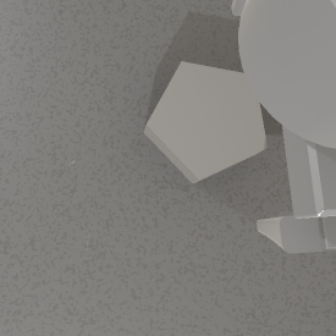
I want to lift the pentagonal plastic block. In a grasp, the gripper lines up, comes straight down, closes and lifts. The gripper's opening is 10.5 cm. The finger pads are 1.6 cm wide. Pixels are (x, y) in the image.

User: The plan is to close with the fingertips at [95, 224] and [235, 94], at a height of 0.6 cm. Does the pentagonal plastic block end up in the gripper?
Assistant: No.
